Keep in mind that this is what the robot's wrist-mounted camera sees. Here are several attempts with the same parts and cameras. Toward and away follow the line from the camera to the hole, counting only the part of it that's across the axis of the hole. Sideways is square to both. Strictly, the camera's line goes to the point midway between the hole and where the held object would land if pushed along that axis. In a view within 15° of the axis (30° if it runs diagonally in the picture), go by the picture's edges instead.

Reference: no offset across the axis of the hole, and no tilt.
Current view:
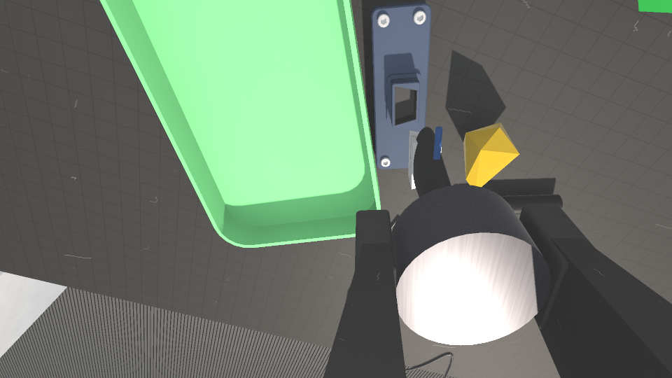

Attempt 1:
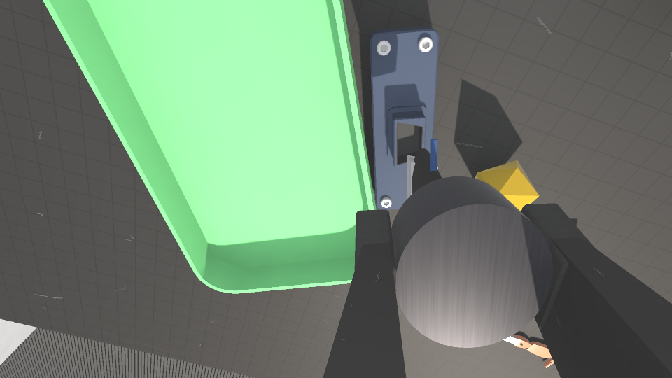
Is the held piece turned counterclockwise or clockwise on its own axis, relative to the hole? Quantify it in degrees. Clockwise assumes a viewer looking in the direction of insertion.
0°

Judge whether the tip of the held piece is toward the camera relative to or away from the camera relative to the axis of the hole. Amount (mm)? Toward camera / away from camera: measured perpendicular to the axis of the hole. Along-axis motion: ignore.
Away, 4 mm

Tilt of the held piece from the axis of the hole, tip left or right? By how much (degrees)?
Left, 3°

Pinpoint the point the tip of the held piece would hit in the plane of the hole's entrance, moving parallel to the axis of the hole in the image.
(411, 152)

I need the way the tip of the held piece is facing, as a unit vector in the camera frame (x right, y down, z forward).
[0.06, -0.35, 0.94]

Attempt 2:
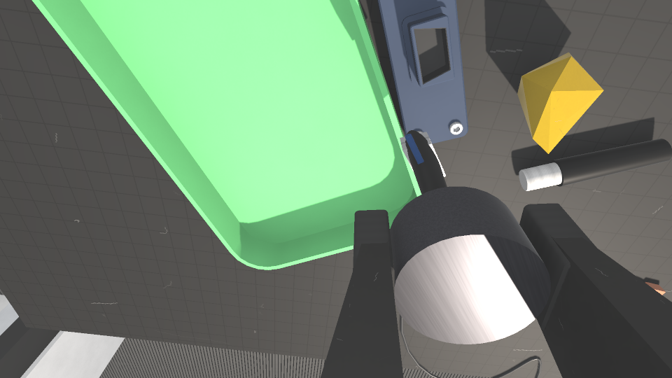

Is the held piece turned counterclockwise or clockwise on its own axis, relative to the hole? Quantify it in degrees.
Counterclockwise, 13°

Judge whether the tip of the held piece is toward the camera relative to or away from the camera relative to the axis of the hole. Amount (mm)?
Away, 24 mm

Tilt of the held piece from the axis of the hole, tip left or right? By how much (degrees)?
0°

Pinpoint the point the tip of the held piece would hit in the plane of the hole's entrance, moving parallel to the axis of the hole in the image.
(413, 130)

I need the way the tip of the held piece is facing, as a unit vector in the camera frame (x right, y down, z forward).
[0.05, -0.54, 0.84]

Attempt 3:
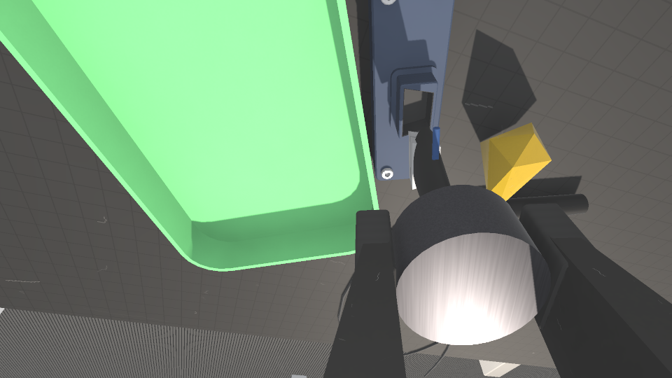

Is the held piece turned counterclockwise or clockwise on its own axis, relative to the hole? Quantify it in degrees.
Counterclockwise, 2°

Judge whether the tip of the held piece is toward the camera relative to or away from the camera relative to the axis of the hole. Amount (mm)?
Away, 9 mm

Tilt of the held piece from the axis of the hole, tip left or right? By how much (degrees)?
0°

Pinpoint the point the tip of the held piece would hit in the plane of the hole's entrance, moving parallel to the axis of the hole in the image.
(415, 134)

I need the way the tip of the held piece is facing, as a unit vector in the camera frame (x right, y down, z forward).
[0.05, -0.54, 0.84]

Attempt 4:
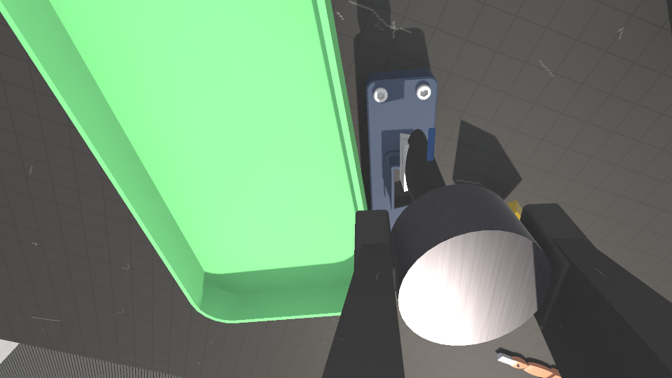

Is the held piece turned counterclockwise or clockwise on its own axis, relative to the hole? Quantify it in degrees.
0°

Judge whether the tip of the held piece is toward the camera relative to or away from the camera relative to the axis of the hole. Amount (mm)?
Toward, 20 mm

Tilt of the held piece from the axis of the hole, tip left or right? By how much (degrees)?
Left, 3°

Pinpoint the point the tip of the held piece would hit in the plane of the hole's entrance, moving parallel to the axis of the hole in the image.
(409, 144)

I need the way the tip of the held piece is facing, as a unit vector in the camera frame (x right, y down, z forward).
[-0.01, -0.52, 0.85]

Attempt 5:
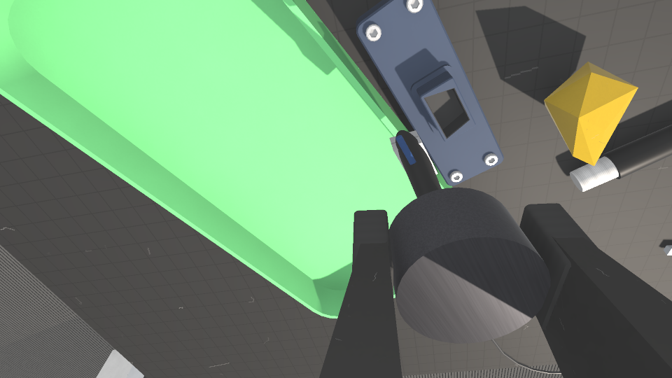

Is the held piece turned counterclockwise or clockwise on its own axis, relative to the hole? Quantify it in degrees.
Clockwise, 3°

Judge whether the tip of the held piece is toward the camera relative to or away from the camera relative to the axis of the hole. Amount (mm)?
Away, 1 mm

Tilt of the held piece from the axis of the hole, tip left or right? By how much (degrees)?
Left, 3°

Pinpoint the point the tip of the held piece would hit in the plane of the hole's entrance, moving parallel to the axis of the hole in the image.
(406, 134)

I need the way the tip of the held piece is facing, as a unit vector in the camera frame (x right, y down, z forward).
[-0.02, -0.55, 0.83]

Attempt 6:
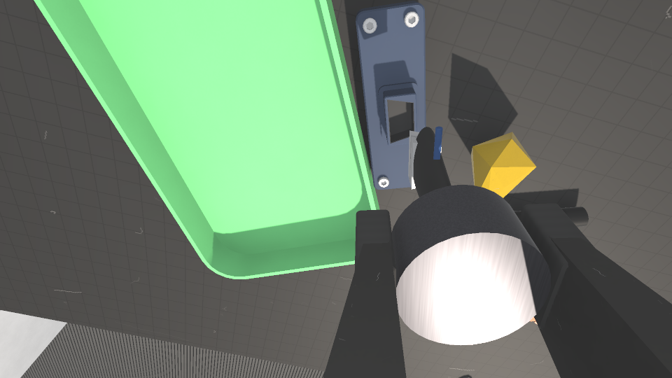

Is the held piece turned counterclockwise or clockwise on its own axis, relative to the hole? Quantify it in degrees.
Clockwise, 3°

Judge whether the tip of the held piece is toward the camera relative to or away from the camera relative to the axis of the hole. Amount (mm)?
Away, 3 mm

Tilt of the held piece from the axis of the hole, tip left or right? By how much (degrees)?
0°

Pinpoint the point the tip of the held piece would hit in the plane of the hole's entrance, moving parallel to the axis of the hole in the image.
(411, 124)

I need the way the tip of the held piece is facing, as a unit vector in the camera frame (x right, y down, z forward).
[0.05, -0.54, 0.84]
